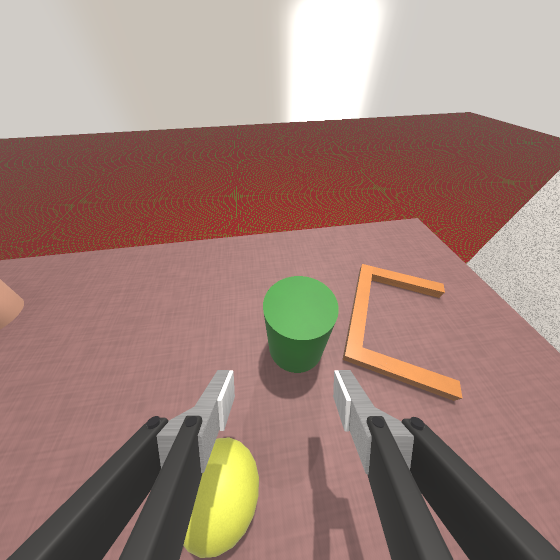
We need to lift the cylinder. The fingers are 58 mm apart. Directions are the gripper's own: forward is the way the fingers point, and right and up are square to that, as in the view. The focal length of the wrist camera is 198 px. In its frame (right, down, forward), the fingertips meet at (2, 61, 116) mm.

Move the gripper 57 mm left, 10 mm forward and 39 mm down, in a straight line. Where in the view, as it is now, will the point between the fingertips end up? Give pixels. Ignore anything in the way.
(199, 425)

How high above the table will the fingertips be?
48 mm

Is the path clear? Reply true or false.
true
